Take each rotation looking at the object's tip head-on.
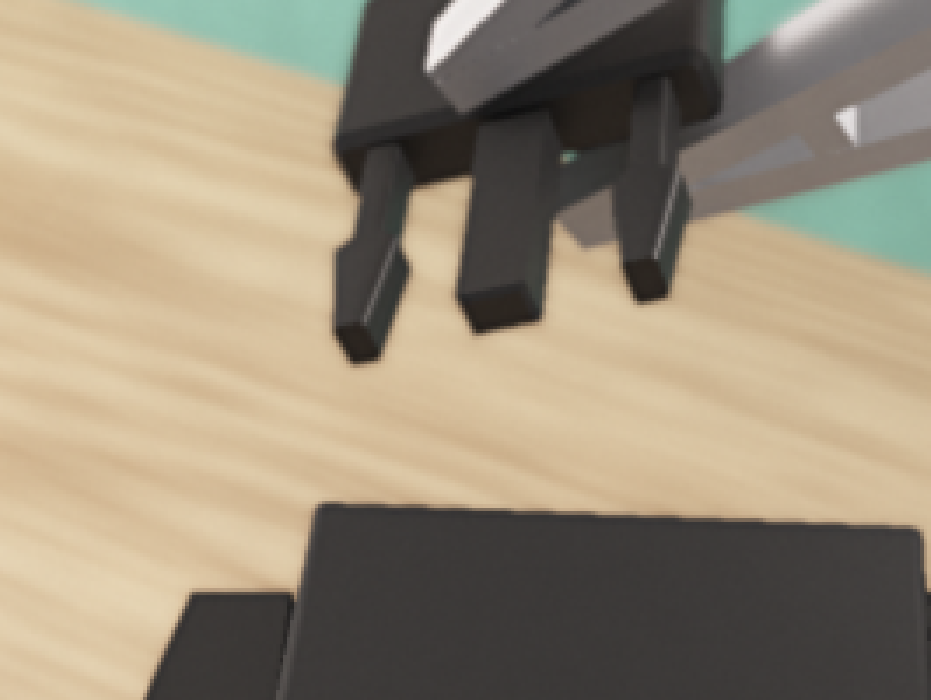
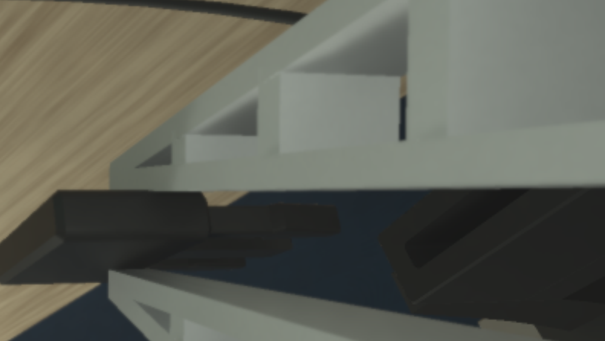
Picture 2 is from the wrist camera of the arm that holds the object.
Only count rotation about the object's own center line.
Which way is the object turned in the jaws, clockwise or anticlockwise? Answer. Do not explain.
Clockwise
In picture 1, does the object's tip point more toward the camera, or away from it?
Toward
